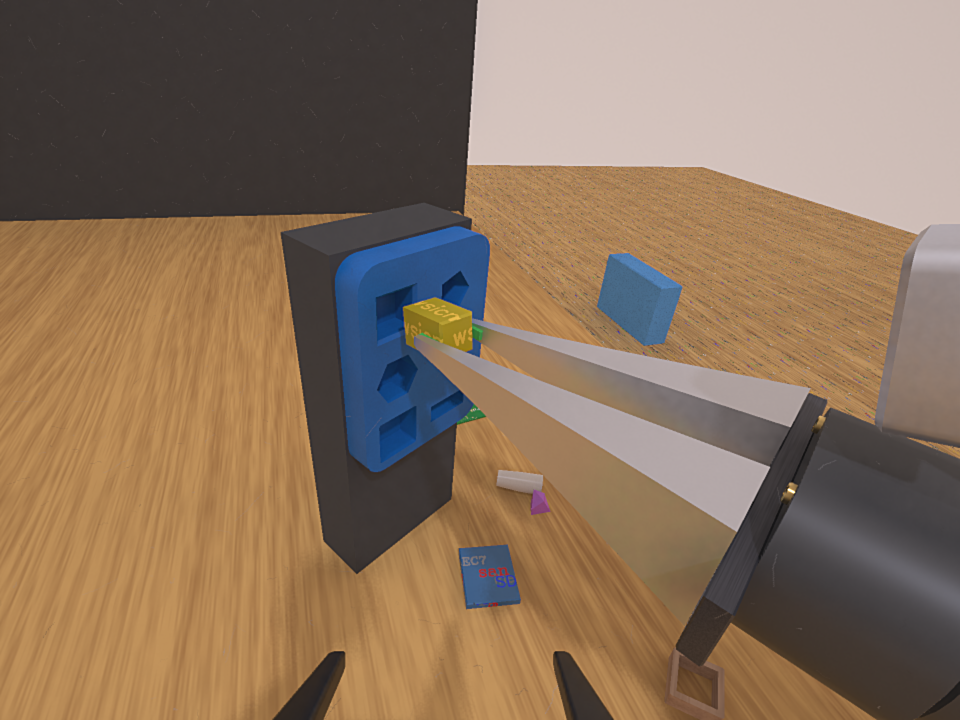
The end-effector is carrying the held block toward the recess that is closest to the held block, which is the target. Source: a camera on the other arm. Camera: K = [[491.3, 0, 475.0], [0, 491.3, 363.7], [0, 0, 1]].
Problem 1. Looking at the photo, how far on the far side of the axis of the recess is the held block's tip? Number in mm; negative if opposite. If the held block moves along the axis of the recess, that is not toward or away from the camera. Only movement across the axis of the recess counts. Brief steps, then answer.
Tip at [419, 319], recess at [397, 314]
Gap along the axis ≈ 8.6 mm
Pushed straight in, it lands at [405, 312]
Its miss has a component of 6.2 px to the far side
Scale that way ≈ 1.61 px/mm
Offset = 6.2 / 1.61 = 3.9 mm
Answer: 3.9

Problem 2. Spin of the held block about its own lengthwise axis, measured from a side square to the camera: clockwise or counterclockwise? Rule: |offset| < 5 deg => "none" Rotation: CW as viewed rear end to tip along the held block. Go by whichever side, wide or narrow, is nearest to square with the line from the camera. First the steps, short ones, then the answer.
Across its tip, its midline runs from [418, 303] to [420, 335]
Square to the camera, that would run from [426, 304] to [412, 335]
So it's rolled about 35° counterclockwise
Answer: counterclockwise

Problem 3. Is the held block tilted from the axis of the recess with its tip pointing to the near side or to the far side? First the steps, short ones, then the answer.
If it were straight, the held block would be seen about 50° from end-on
It's seen about 40° from end-on
Its rear end leans 50 - 40 = 10° to the near side, so its tip points to the far side
Answer: far side

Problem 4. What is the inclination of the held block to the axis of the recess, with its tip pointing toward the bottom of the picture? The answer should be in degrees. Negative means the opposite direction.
2

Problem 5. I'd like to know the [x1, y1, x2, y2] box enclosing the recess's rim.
[378, 287, 414, 342]

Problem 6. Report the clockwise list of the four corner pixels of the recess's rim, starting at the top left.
[378, 299], [414, 287], [414, 327], [380, 342]

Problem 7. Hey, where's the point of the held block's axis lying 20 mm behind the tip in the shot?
[450, 333]

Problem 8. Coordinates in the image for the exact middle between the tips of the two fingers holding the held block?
[437, 329]

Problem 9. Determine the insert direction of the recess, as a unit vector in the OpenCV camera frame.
[-0.75, -0.40, 0.52]

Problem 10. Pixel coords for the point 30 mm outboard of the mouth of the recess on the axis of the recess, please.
[449, 341]

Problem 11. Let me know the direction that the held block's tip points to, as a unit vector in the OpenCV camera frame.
[-0.67, -0.33, 0.66]
